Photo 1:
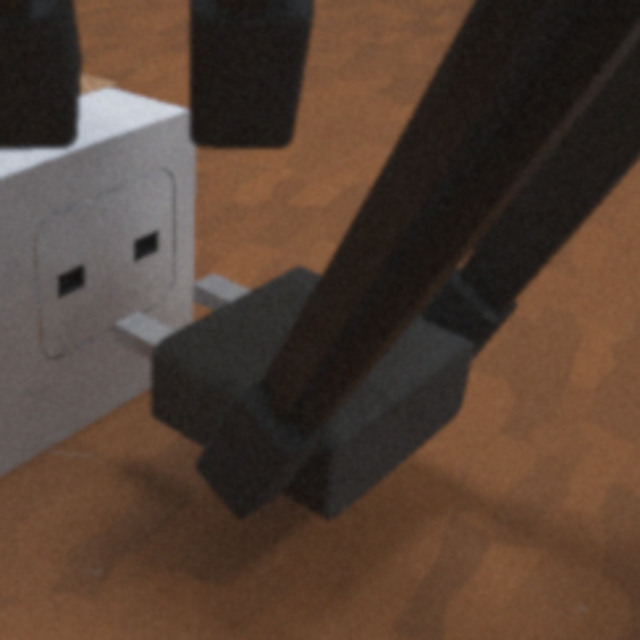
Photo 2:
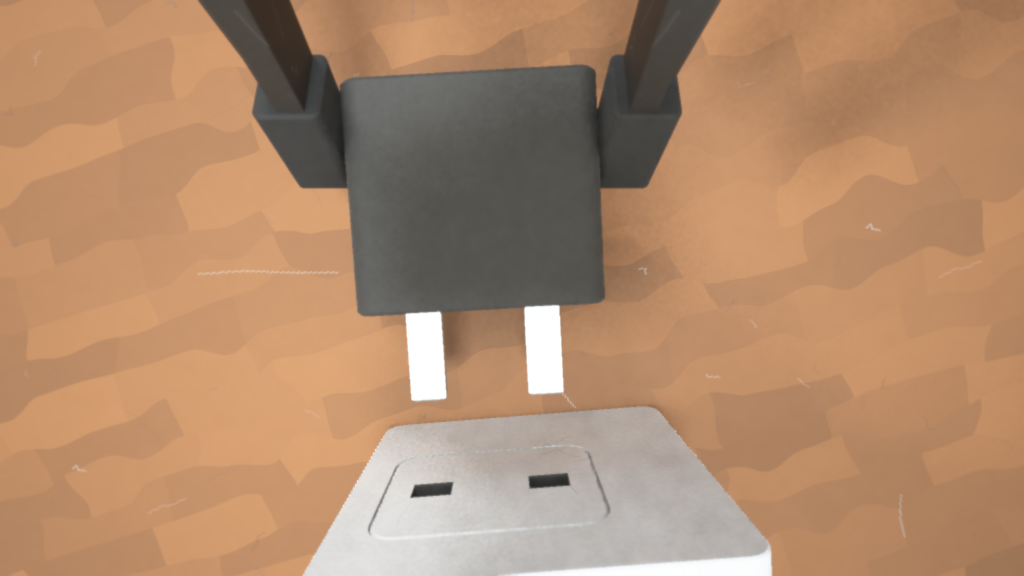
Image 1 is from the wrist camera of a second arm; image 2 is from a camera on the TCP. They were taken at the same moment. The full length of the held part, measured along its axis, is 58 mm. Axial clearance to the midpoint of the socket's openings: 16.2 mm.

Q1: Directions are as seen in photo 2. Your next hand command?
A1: Move the held part 0.1 cm left and 0.4 cm to the near side. Then guide it straight in.
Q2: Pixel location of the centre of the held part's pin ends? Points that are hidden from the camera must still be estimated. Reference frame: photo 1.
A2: (164, 305)
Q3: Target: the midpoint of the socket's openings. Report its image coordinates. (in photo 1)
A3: (109, 262)
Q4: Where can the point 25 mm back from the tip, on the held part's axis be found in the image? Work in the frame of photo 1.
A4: (260, 353)
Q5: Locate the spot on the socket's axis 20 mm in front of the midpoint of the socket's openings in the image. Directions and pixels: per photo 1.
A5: (181, 293)
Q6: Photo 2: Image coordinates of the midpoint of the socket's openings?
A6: (490, 485)
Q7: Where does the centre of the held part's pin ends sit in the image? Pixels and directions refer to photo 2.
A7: (487, 395)
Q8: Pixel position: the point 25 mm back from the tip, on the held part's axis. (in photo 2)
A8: (480, 264)
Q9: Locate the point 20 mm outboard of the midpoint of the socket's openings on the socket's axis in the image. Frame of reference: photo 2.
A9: (481, 381)
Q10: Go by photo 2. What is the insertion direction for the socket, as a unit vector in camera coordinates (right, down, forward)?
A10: [0.08, 0.99, 0.11]
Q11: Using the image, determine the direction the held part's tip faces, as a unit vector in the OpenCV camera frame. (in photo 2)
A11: [0.06, 1.00, 0.08]
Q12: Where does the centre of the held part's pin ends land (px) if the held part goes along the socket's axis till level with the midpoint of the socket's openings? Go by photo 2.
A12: (495, 476)
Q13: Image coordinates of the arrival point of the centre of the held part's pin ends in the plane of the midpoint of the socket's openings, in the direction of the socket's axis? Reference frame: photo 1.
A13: (107, 279)
